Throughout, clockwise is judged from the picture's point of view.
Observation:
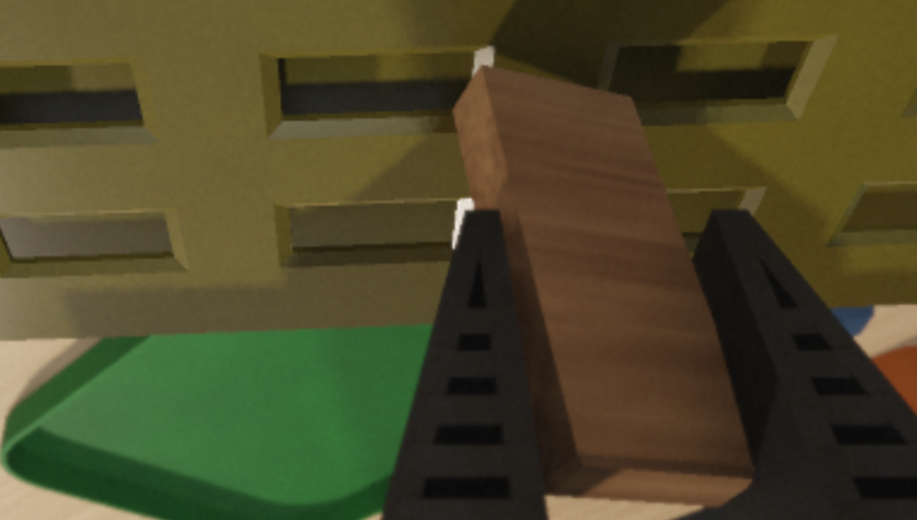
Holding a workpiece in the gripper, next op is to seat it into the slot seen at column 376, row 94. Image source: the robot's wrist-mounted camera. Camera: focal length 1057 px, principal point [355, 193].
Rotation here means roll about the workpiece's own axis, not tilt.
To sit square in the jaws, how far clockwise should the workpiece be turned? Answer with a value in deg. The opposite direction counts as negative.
-21
